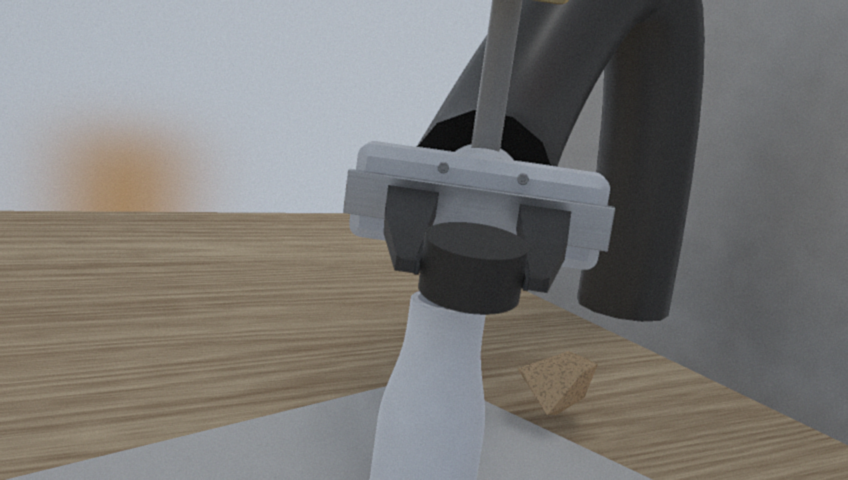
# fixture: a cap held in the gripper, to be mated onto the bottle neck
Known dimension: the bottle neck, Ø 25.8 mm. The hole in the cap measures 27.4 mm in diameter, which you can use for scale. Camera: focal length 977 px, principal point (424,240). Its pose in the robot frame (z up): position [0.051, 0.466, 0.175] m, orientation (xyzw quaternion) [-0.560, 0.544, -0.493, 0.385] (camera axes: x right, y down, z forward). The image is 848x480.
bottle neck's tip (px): (449,300)
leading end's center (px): (468,293)
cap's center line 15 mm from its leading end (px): (475,247)
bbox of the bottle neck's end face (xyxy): [412, 289, 485, 312]
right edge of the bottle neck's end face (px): (485,306)
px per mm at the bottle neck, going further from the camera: 0.8
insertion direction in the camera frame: [-0.13, 0.97, 0.22]
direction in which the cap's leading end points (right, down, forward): [-0.13, 0.93, 0.34]
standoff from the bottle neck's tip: 12.0 mm
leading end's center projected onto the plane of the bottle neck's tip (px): (462,330)
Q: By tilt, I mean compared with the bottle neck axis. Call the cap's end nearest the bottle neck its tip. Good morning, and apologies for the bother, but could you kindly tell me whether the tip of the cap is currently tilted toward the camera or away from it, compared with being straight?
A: Away
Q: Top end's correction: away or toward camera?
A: away
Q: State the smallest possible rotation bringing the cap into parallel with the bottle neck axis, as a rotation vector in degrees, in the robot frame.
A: [1, 7, 0]
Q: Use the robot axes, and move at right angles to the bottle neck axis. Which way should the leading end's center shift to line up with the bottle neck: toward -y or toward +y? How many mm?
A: +y, 1.0 mm
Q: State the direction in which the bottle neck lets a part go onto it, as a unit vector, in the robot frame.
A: [0.00, 0.00, -1.00]
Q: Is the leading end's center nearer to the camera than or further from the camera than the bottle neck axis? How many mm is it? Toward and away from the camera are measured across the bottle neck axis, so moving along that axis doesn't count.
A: nearer, 31.0 mm
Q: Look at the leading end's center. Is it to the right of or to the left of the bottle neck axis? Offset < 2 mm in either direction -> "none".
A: right
